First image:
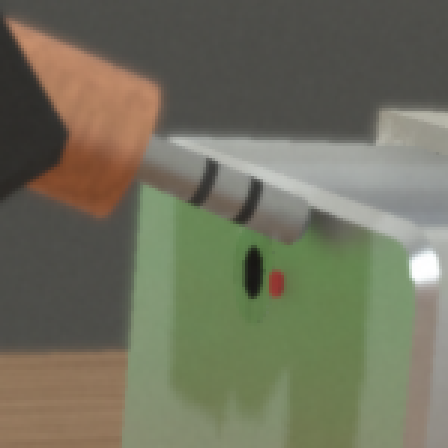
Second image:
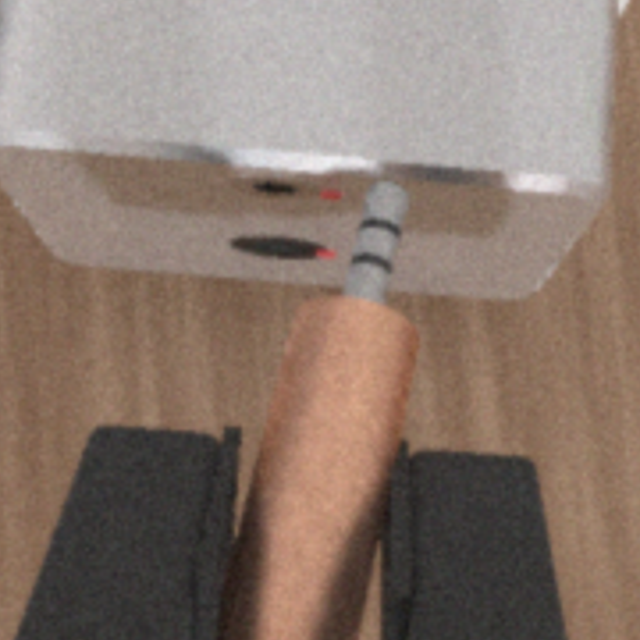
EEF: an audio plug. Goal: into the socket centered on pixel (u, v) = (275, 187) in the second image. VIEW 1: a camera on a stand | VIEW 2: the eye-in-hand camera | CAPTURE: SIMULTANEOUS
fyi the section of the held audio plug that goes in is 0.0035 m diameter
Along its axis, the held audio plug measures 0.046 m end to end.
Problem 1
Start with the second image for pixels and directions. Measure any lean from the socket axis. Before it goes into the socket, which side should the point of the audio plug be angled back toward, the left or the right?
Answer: It should be angled back toward the left.

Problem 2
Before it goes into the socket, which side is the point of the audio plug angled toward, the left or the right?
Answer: It's angled toward the right.

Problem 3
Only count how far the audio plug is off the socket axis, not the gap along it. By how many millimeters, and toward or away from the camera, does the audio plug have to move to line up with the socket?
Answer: 5 mm away from the camera.

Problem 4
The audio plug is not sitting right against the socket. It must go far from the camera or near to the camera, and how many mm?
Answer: Far from the camera, by 5 mm.

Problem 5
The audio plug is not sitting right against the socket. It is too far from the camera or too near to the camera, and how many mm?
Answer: Too near to the camera, by 5 mm.

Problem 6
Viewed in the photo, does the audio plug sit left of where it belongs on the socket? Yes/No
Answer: No

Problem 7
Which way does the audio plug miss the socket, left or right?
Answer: right

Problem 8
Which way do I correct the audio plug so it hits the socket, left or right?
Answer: left

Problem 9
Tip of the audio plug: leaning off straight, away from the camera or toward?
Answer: Away

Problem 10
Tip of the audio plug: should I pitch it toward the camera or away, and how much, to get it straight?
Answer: Toward, 20°
